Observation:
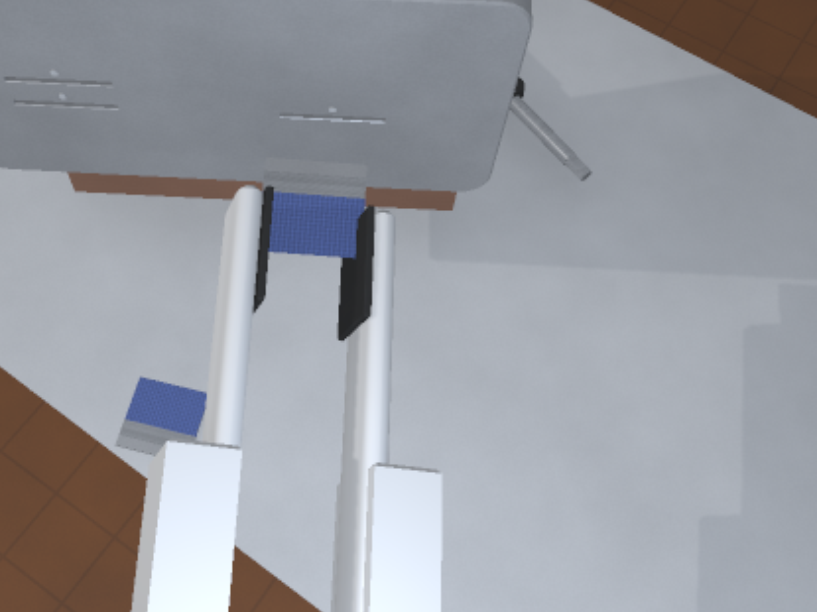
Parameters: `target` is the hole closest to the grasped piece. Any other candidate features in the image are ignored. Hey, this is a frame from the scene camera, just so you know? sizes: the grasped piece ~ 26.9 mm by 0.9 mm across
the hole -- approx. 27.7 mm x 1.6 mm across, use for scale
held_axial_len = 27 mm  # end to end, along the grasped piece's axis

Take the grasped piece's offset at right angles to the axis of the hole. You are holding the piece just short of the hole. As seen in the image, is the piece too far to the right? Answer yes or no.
No
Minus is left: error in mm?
-3 mm
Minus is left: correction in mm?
3 mm
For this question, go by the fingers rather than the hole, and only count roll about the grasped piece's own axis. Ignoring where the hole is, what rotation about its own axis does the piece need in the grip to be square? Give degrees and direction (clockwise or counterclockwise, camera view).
15.0° clockwise
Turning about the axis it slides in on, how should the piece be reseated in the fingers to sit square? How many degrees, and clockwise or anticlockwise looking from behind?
15.0 degrees clockwise
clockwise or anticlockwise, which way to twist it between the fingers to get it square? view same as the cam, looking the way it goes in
clockwise
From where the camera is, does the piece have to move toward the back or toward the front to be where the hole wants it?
front
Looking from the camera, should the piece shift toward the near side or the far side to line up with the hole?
Near side
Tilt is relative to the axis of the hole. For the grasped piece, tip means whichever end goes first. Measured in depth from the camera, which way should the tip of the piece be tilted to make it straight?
Away from the camera
